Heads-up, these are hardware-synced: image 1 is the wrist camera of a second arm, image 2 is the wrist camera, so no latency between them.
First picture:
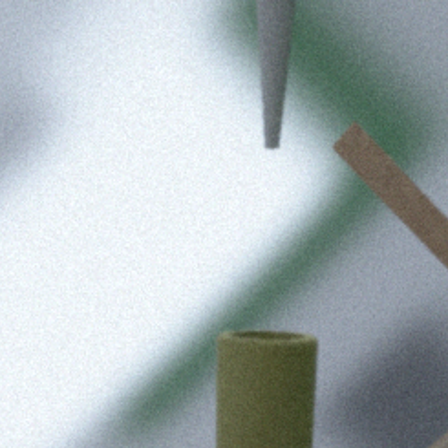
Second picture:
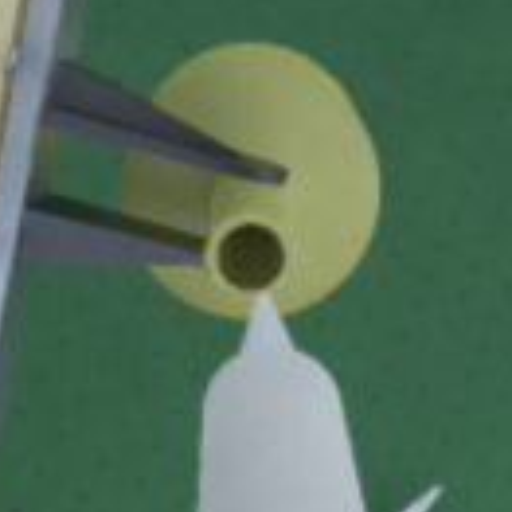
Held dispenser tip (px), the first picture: [271, 148]
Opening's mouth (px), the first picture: [267, 335]
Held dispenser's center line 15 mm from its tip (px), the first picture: [275, 25]
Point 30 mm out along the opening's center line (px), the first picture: [274, 108]
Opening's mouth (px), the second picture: [250, 257]
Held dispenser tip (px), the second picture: [263, 299]
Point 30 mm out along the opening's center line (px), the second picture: [250, 306]
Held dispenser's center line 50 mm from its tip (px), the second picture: [272, 416]
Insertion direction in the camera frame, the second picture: [-0.02, -0.37, 0.93]
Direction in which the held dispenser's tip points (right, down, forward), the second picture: [-0.03, -0.37, 0.93]
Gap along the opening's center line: 25.4 mm
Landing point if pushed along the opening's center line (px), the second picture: [261, 259]
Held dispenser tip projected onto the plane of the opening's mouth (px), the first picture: [266, 333]
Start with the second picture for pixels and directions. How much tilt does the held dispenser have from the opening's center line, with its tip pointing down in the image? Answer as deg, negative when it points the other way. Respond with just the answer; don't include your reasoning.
0
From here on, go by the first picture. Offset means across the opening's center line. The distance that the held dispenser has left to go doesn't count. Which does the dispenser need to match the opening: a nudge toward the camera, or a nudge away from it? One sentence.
It needs a nudge toward the camera.
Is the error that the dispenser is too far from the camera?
Yes
